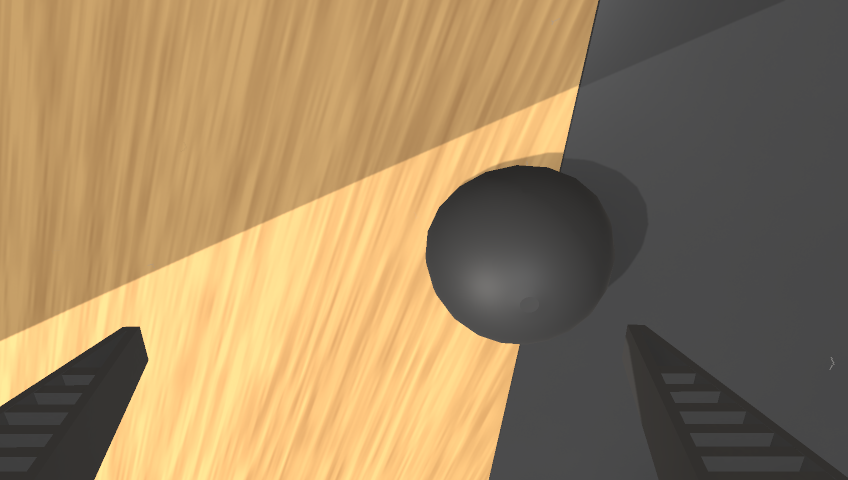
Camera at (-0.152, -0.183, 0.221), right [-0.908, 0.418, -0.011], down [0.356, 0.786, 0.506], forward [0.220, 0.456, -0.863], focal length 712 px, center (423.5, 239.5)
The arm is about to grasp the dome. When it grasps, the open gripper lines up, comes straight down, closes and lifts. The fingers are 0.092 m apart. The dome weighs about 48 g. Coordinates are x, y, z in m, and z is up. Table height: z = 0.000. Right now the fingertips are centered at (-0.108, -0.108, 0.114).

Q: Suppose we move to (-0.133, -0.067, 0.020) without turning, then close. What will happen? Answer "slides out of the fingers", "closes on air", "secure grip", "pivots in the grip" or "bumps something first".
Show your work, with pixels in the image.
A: Open fingertips: (385, 225) and (669, 224)
Their height above the table: 0.020 m
Way in: clear.
The fingers overlap it by 0.009 m from their tips.
They meet a corner or a slope.
That's too steep for friction to hold.
Answer: slides out of the fingers

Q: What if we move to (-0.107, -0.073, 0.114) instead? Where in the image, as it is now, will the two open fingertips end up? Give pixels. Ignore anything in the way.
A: (236, 462) and (666, 462)

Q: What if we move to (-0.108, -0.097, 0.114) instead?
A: (178, 384) and (641, 383)

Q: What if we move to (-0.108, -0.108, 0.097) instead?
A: (171, 294) and (606, 292)

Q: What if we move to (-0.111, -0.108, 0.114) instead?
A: (157, 338) and (640, 336)

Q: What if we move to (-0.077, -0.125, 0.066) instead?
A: (68, 212) and (438, 210)

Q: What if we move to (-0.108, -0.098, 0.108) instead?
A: (187, 360) and (634, 359)

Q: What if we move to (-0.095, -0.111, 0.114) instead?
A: (81, 357) and (554, 356)
